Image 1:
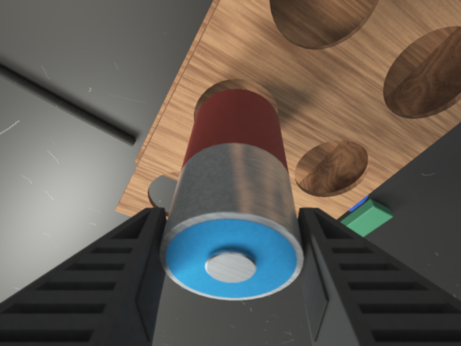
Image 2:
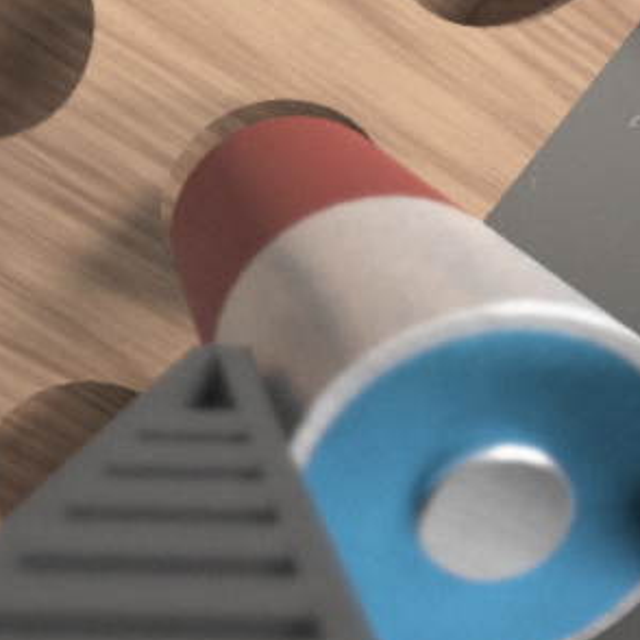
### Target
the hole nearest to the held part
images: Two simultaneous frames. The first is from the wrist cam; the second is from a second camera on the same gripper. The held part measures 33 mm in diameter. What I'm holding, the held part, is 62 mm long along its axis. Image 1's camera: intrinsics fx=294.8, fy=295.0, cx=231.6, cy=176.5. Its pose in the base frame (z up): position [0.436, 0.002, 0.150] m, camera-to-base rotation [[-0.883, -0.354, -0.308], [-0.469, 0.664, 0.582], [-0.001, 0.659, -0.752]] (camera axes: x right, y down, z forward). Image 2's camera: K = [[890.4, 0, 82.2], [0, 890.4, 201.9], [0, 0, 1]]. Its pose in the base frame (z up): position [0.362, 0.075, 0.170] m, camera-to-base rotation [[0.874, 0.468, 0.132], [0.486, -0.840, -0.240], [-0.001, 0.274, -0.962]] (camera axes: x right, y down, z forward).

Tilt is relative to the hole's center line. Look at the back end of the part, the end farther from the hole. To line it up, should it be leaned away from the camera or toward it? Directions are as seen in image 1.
Away
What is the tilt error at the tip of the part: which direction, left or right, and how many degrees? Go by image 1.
Right, 2°
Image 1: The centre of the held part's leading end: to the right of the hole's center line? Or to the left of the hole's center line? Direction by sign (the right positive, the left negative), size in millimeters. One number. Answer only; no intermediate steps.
0
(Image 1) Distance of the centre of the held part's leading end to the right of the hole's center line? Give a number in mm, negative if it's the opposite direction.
0
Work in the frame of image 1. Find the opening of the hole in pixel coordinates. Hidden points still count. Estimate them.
[236, 120]
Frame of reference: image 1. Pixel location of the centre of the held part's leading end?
[236, 129]
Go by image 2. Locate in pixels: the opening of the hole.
[277, 215]
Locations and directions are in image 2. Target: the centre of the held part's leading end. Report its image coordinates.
[286, 230]
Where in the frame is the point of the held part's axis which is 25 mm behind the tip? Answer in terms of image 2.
[341, 305]
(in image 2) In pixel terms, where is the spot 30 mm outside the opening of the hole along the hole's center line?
[331, 289]
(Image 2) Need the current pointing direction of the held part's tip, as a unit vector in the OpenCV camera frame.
[-0.03, -0.31, 0.95]
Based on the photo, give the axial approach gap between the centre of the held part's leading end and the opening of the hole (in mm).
7
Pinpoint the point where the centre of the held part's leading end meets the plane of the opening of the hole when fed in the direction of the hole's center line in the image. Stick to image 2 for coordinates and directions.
[276, 215]
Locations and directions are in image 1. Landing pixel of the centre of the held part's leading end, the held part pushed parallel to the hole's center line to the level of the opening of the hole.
[236, 119]
